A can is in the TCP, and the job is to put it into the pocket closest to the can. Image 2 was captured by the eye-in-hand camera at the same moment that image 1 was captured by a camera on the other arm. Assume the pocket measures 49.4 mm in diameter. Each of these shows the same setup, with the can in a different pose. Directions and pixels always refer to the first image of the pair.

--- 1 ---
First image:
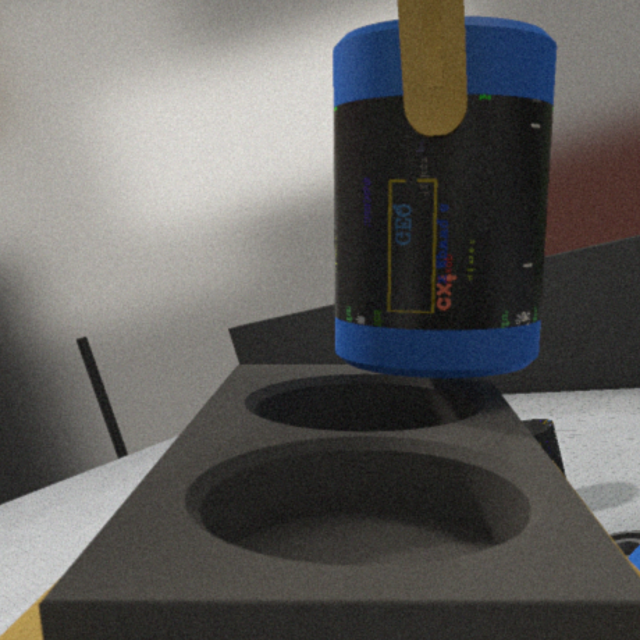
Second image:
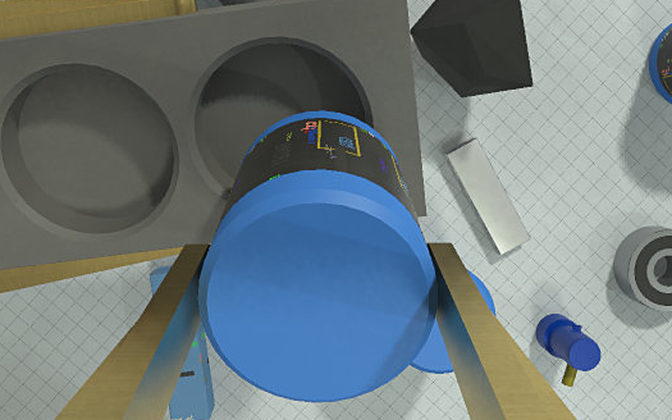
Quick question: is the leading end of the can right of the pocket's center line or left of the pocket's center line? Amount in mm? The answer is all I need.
right, 15.9 mm
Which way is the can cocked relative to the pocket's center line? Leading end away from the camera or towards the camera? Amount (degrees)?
0.0 degrees
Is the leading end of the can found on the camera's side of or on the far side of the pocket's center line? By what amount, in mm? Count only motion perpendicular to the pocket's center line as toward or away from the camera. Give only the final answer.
far side, 10.2 mm
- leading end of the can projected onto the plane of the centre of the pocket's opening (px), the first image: [434, 388]

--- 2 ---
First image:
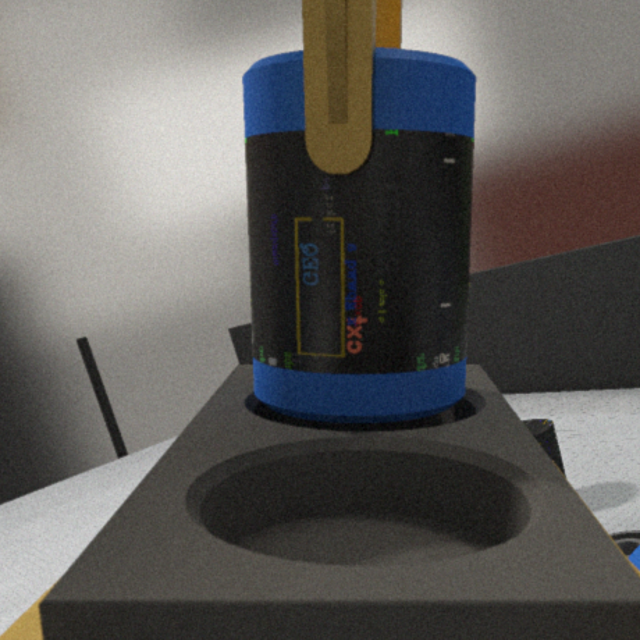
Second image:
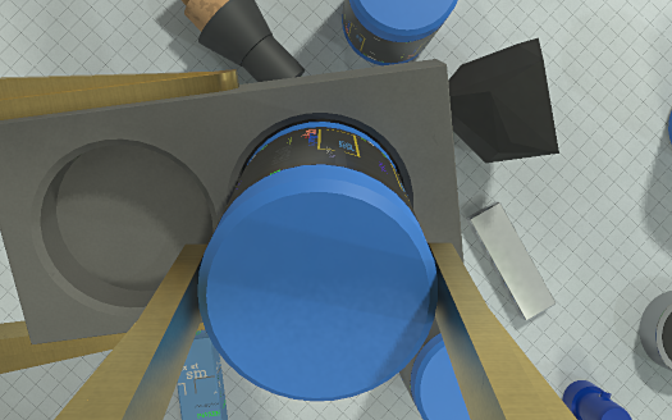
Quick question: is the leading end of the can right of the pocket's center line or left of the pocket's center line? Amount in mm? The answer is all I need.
left, 1.2 mm
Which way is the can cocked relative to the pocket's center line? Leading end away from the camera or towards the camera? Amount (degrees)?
0.0 degrees
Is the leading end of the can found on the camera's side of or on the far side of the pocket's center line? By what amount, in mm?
far side, 0.2 mm
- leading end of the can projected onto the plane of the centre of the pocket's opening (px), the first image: [359, 398]

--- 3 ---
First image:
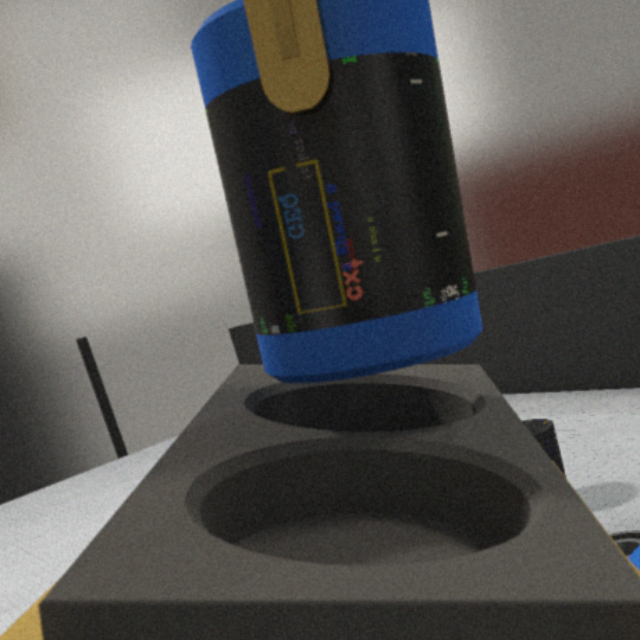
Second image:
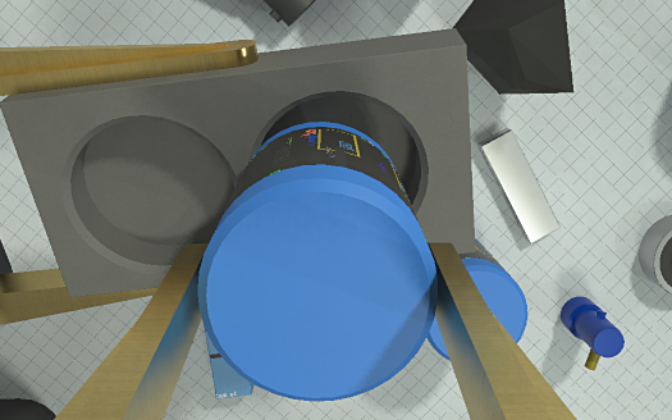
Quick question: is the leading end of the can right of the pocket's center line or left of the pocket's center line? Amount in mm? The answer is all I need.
right, 2.1 mm
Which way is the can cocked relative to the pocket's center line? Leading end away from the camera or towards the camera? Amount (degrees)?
towards, 2.1 degrees
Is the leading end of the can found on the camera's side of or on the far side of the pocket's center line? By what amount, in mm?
camera's side, 5.4 mm
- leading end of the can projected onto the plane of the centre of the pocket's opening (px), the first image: [374, 404]
